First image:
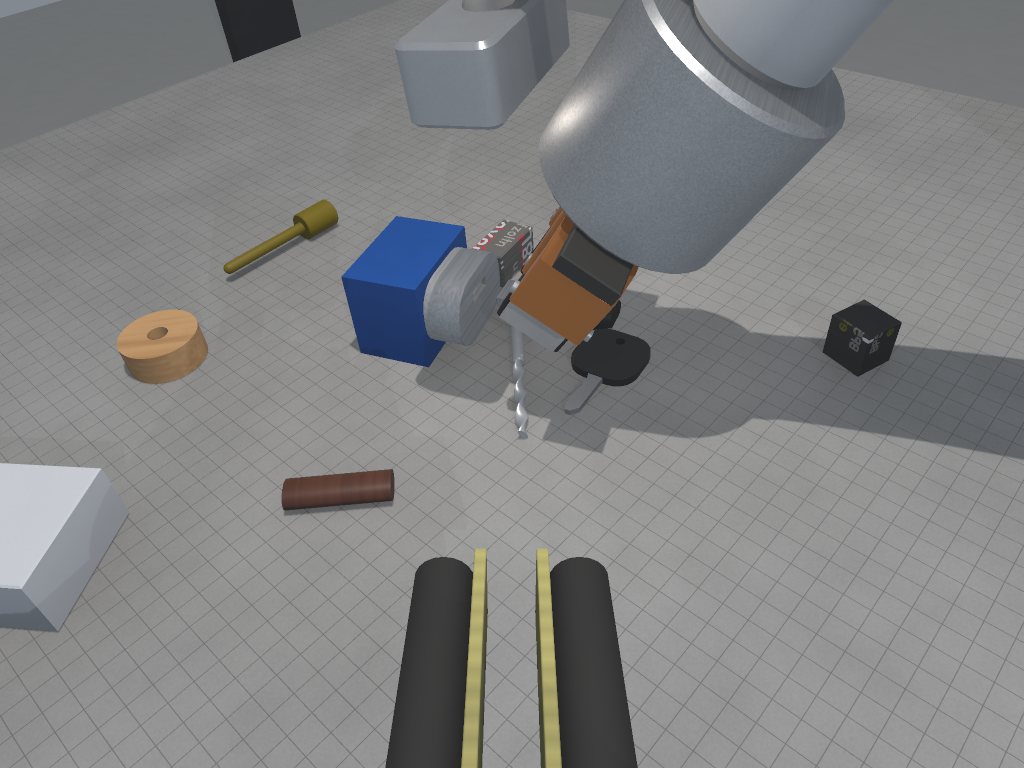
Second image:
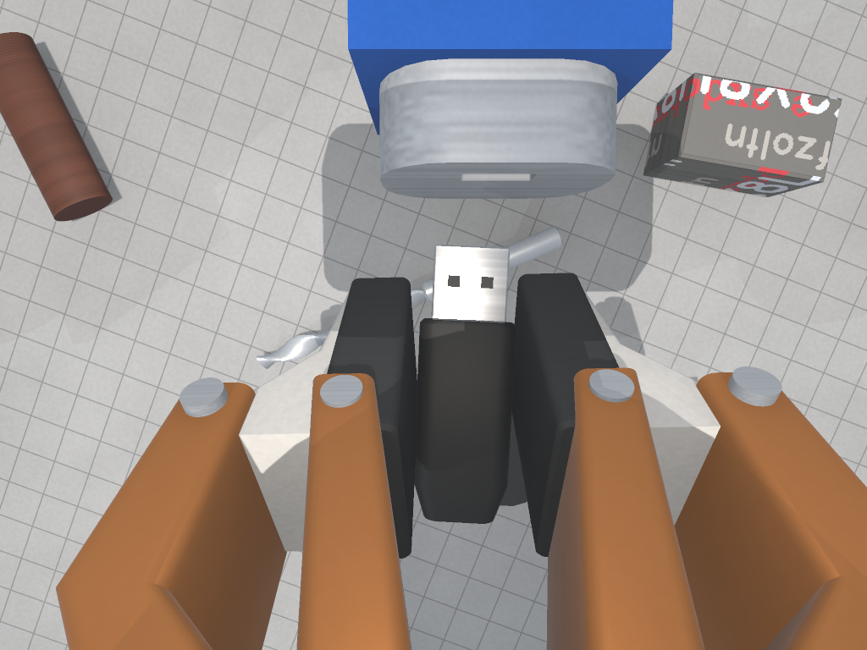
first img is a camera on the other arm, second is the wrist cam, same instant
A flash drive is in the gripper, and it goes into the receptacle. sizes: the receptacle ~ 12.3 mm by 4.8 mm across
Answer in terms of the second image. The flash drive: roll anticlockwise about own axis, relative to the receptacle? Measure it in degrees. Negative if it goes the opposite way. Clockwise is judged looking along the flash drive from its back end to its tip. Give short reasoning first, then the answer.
Across its tip, its midline runs from (434, 245) to (508, 248)
Matched to the receptacle, that would run from (434, 245) to (508, 249)
So it's rolled about 2° anticlockwise
Answer: 2
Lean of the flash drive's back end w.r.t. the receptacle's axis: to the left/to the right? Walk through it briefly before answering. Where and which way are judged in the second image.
Tip at (471, 247)
30 mm back along its center line: (462, 428)
If it were straight, that would be at (470, 427)
The difference has a component of 8.1 px to the left
At about 6.0 px/mm, that's 8.1 / 6.0 = 1.3 mm
Its back end leans asin(1.3 / 30) = 2° that way, so its tip points to the right
Answer: Left
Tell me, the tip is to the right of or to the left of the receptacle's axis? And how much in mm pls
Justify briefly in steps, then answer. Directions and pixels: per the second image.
Tip at (471, 247), receptacle at (497, 177)
Gap along the axis ≈ 12.1 mm
Pushed straight in, it lands at (471, 171)
Its miss has a component of 25.7 px to the left
Scale that way ≈ 6.09 px/mm
Offset = 25.7 / 6.09 = 4.2 mm
Answer: 4.2 mm left
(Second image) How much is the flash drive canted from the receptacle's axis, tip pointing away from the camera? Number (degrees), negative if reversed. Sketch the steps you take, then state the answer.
Tip at (471, 247)
30 mm back along its center line: (462, 428)
If it were straight, that would be at (470, 427)
The difference has a component of 1.1 px nearer to the camera
At about 1.71 px/mm, that's 1.1 / 1.71 = 0.6 mm
Its back end leans asin(0.6 / 30) = 1° that way, so its tip points further from the camera
Answer: 1
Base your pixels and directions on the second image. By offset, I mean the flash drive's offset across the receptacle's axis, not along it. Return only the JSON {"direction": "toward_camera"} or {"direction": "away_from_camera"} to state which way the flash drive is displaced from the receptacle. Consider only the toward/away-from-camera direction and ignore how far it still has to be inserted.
{"direction": "toward_camera"}
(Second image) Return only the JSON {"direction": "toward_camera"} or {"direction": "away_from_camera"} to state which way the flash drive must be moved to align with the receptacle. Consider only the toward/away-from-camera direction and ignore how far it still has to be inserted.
{"direction": "away_from_camera"}
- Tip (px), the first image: (503, 292)
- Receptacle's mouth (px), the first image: (479, 289)
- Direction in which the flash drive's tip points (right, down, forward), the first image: [-0.91, -0.22, 0.35]
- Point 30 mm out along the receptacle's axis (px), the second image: (496, 353)
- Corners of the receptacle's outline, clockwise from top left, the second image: (462, 174), (536, 173), (530, 180), (460, 180)
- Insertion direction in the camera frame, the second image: [0.00, -1.00, -0.07]
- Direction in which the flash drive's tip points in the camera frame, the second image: [0.05, -1.00, -0.05]
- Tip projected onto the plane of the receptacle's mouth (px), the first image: (473, 287)
